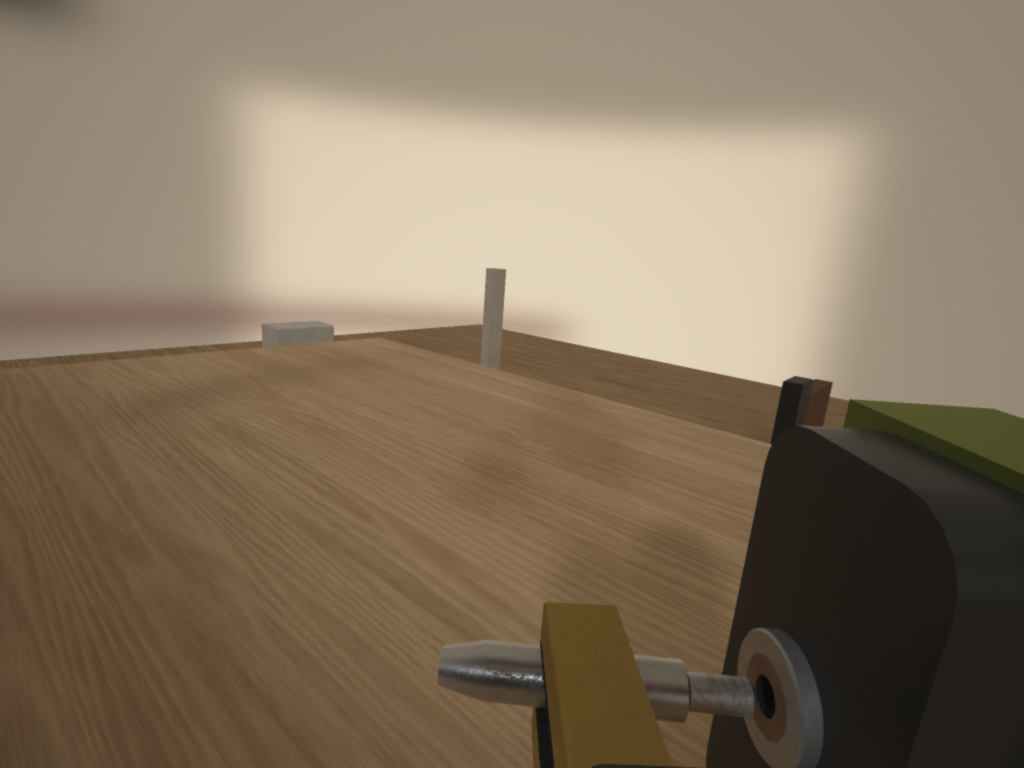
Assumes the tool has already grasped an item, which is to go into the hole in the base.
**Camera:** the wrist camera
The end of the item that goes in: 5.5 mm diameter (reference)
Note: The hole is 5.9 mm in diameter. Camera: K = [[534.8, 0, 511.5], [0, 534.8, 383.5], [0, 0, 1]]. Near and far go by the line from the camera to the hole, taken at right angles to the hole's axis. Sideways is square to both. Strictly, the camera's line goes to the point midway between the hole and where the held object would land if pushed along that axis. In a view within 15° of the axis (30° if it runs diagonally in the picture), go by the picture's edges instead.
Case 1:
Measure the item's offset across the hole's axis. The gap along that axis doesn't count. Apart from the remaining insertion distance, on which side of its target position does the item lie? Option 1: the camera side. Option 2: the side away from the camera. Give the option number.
2
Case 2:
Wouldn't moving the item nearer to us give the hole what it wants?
Yes
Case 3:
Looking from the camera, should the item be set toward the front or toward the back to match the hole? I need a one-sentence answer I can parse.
It should be set toward the front.
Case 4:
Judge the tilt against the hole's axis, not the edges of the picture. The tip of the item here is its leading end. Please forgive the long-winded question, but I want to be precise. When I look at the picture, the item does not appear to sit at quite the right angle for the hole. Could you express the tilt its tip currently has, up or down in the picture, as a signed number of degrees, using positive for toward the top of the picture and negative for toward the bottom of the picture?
-3°
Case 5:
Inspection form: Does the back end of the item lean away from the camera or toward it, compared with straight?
The back end leans 3° away from the camera.
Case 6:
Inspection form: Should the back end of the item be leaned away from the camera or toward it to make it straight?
The back end should be leaned 3° toward the camera.
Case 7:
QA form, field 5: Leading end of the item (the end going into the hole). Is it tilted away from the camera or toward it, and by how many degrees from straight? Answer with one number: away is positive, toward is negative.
-3°
